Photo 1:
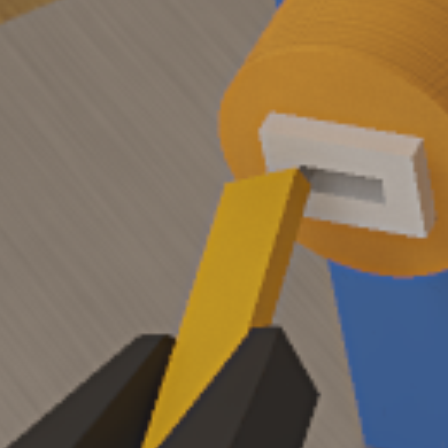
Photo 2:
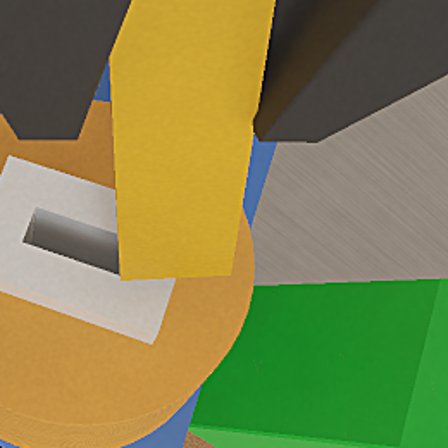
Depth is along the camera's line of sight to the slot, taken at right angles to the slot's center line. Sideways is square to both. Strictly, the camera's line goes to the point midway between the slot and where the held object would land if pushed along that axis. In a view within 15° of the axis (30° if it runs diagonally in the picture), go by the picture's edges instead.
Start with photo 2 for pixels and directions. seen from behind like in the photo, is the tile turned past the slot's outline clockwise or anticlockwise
anticlockwise

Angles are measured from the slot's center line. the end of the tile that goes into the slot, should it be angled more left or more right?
left

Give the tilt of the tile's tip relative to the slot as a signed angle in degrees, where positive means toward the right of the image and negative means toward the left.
+10°

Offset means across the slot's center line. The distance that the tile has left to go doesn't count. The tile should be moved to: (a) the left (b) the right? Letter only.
a

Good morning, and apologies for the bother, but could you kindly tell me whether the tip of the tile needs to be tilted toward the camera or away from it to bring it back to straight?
Away
